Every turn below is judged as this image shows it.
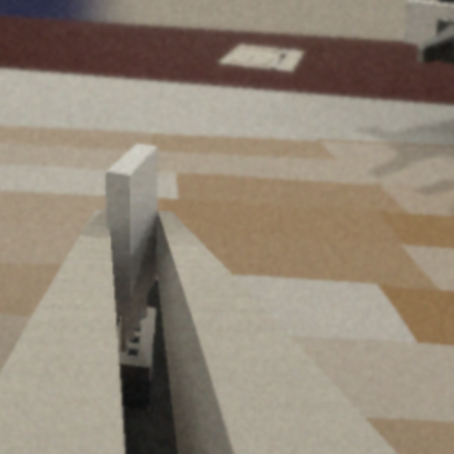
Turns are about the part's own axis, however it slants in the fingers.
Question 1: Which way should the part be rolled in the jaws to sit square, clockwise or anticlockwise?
anticlockwise
